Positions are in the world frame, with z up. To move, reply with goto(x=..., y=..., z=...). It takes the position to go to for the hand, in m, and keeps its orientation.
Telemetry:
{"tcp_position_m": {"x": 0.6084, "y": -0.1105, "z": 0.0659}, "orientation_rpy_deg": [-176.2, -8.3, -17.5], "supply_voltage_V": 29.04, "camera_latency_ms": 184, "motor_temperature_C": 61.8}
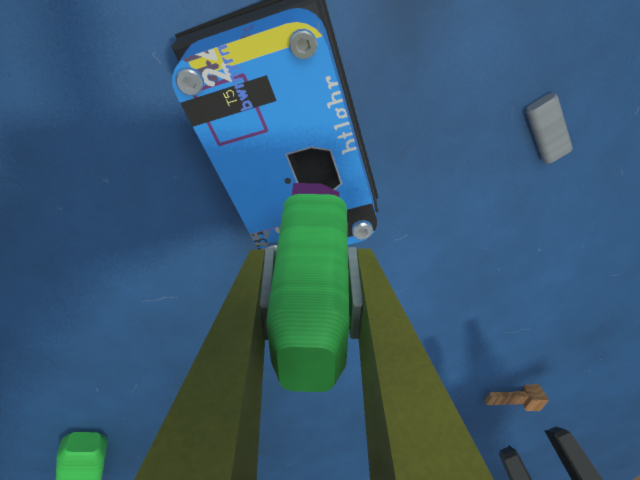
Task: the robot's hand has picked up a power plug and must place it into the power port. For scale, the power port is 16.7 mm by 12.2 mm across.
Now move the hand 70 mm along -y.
goto(x=0.6084, y=-0.1805, z=0.0659)
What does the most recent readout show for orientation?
[-176.2, -8.3, -17.5]
